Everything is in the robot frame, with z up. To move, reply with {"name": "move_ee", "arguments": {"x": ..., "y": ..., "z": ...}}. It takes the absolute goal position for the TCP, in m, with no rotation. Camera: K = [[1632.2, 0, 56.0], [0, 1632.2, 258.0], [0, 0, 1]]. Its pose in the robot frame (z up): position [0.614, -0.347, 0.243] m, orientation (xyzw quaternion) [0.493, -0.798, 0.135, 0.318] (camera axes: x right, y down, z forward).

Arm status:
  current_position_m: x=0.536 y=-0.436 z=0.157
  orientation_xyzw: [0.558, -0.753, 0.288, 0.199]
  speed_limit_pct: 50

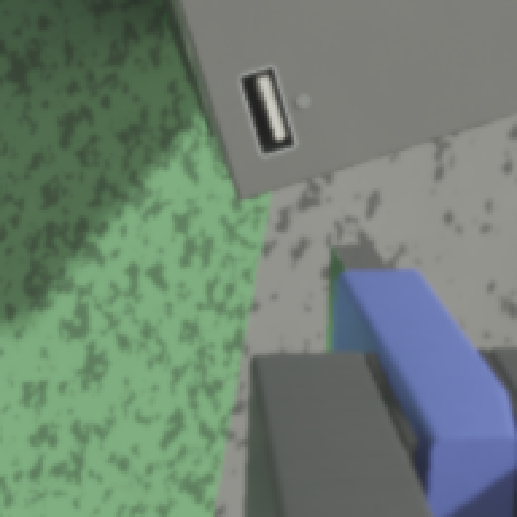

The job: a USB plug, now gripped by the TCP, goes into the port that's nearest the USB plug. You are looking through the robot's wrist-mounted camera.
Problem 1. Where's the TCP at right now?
x=0.536 y=-0.436 z=0.157

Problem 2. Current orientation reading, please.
[0.558, -0.753, 0.288, 0.199]

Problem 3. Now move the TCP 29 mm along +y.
{"name": "move_ee", "arguments": {"x": 0.536, "y": -0.407, "z": 0.157}}
